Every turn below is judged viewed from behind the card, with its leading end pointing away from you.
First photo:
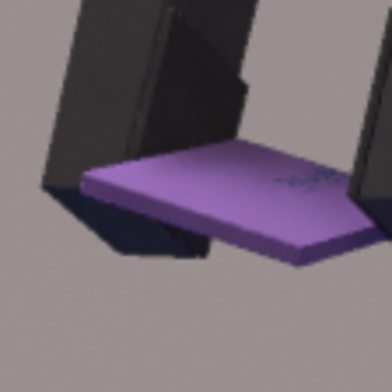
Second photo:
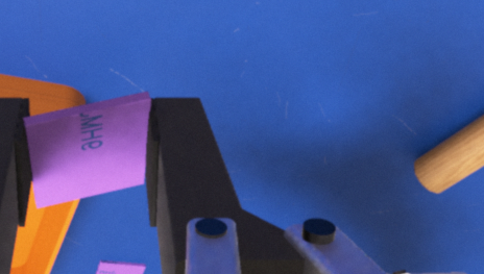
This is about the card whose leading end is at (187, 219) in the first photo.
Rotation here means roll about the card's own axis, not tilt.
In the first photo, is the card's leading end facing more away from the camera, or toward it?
Toward

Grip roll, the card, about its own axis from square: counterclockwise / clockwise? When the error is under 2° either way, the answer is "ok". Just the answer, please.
Counterclockwise

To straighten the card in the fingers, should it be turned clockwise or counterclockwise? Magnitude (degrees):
Clockwise, 15°
